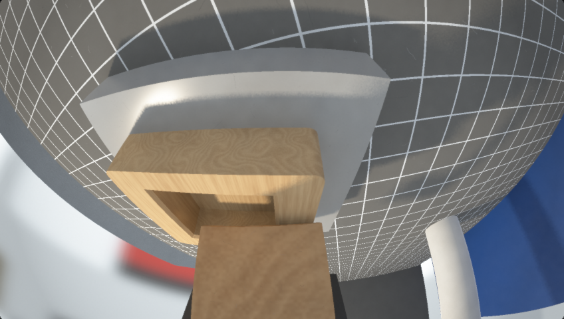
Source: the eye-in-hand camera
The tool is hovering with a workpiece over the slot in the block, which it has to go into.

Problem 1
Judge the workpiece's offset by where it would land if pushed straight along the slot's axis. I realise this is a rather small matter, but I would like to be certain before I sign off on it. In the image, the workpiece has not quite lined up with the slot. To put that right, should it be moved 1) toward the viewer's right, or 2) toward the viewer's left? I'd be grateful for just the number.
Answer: 2
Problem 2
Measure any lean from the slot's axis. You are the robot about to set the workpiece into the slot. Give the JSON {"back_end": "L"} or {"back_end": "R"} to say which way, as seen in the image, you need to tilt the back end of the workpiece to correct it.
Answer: {"back_end": "L"}
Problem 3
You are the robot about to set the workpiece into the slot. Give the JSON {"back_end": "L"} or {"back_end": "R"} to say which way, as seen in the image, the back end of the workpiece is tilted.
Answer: {"back_end": "R"}
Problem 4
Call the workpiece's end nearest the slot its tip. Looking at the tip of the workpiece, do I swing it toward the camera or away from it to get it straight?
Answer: Toward
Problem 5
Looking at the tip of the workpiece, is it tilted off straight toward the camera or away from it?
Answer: Away
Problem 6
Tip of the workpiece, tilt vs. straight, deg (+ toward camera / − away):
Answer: -3°
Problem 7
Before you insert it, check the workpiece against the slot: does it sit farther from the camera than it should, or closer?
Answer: Farther
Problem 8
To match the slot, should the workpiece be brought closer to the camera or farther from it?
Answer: Closer
